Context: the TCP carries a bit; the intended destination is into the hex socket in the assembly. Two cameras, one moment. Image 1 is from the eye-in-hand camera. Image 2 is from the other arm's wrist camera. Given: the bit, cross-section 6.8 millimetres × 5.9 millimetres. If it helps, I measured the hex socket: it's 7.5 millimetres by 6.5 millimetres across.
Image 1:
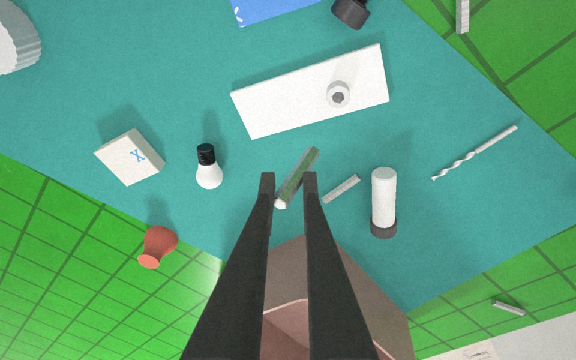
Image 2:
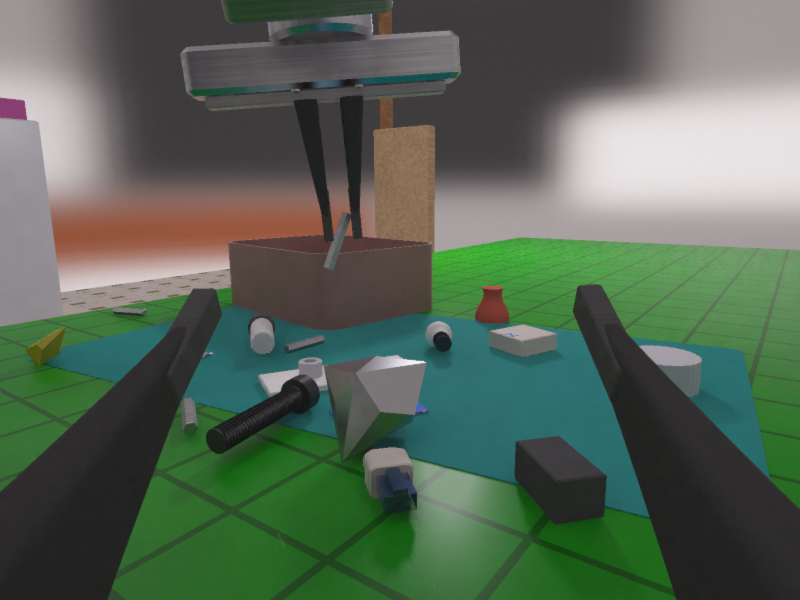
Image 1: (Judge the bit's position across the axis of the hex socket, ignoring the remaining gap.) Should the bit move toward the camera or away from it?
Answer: toward
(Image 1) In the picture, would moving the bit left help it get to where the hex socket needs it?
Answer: No
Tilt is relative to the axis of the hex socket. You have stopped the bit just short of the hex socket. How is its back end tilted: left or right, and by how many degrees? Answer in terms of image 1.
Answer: Left, 21°
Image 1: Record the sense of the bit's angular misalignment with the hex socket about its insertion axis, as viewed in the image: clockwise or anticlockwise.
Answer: clockwise
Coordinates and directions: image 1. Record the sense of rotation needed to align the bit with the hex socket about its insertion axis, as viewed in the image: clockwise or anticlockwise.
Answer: anticlockwise
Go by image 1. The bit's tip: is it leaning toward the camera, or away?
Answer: toward
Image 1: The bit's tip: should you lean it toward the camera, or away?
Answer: away
